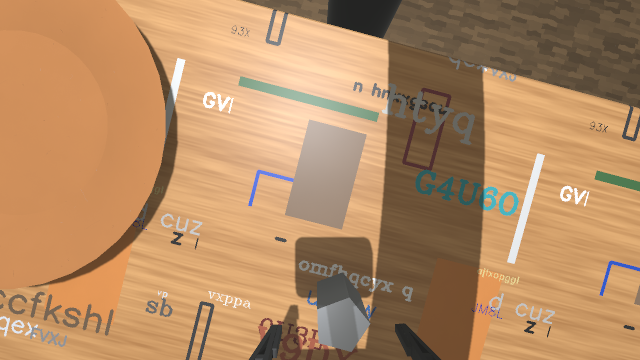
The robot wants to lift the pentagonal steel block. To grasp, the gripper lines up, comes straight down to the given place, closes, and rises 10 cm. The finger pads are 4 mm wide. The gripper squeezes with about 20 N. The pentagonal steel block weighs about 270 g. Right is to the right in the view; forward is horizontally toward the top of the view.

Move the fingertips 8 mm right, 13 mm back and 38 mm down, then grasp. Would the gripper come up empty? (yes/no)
no
